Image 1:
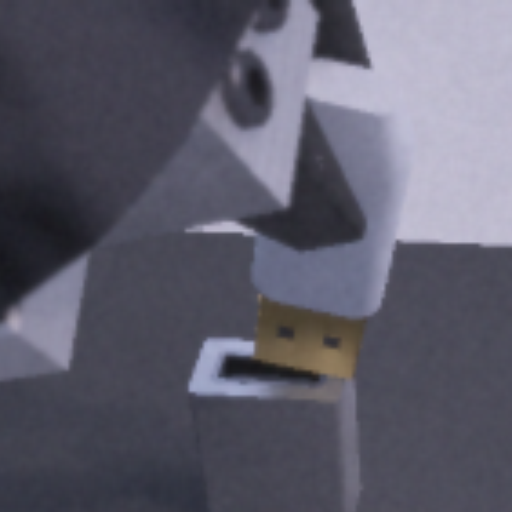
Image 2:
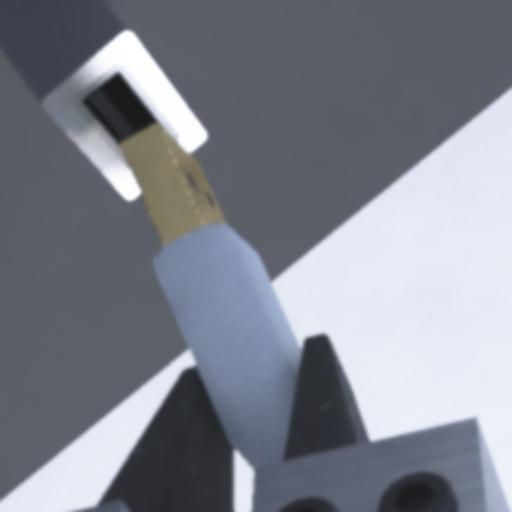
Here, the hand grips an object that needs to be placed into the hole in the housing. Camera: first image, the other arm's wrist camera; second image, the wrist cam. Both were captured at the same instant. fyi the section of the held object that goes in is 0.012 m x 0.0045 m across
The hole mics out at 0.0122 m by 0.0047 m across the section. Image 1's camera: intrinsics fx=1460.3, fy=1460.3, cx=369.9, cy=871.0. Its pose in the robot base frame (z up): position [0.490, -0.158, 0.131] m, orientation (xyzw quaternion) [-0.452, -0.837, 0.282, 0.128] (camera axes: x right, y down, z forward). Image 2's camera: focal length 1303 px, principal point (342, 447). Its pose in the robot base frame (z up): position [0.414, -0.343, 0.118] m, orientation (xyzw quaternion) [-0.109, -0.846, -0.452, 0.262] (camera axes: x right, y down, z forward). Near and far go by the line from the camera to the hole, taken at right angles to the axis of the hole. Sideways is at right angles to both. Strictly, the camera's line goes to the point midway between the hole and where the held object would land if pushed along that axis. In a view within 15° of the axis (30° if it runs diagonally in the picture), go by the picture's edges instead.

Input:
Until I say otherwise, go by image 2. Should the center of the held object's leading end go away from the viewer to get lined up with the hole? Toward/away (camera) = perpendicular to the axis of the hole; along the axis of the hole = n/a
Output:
no
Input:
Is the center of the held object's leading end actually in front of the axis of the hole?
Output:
no
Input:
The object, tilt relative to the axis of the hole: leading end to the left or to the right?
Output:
right
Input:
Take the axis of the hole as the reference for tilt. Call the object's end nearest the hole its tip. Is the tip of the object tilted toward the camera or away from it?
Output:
toward
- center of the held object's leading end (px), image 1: (305, 355)
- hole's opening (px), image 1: (271, 369)
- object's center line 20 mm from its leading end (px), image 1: (327, 227)
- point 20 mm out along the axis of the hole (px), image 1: (253, 208)
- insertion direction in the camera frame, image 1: [0.04, 0.59, 0.81]
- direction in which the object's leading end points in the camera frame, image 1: [-0.15, 0.35, 0.93]
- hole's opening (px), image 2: (128, 121)
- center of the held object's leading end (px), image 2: (160, 153)
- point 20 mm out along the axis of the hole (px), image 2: (231, 251)
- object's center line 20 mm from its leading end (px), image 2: (237, 326)
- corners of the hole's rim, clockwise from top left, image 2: (79, 100), (118, 68), (174, 139), (138, 168)
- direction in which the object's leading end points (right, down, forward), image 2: [-0.40, -0.89, 0.21]
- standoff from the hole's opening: 1.9 mm
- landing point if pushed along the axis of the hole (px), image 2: (151, 142)
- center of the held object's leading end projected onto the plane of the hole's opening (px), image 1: (306, 369)
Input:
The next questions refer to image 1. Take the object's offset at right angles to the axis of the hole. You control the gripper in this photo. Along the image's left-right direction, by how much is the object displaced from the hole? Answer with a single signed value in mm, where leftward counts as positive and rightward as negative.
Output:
-4.2 mm
